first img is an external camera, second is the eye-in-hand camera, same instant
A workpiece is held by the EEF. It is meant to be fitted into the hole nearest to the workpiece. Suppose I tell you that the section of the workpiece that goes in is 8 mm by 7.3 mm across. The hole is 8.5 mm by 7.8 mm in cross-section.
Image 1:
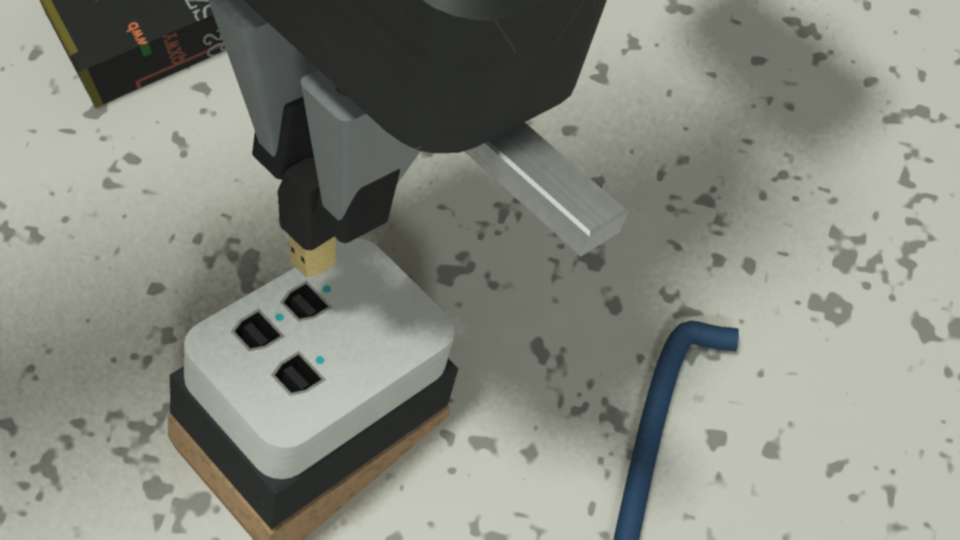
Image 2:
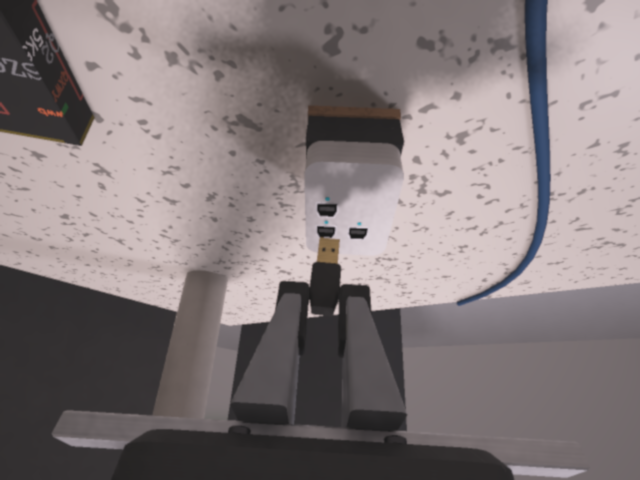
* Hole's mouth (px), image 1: [304, 302]
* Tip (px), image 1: [311, 262]
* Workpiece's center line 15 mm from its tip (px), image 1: [310, 219]
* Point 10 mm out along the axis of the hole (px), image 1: [307, 276]
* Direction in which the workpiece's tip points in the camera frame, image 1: [-0.08, 0.61, 0.79]
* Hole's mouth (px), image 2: [327, 210]
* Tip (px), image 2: [329, 243]
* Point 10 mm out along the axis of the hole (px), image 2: [326, 227]
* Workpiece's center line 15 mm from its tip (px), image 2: [326, 275]
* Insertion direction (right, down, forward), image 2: [0.05, -0.76, 0.65]
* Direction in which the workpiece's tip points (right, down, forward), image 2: [0.10, -0.81, 0.58]
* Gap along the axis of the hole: 18 mm
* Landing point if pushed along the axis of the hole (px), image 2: [330, 212]
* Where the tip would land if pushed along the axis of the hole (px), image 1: [305, 309]
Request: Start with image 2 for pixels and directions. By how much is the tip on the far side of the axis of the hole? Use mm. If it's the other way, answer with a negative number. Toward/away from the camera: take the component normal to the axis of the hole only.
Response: 1
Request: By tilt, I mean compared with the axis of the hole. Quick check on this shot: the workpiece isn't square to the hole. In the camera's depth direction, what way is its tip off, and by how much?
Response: Toward the camera, 4.5°
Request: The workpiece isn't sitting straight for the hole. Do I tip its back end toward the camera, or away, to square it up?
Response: Toward
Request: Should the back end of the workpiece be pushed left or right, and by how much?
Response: Right, 3.1°
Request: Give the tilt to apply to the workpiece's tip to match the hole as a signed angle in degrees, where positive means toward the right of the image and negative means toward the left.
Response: -3.1°
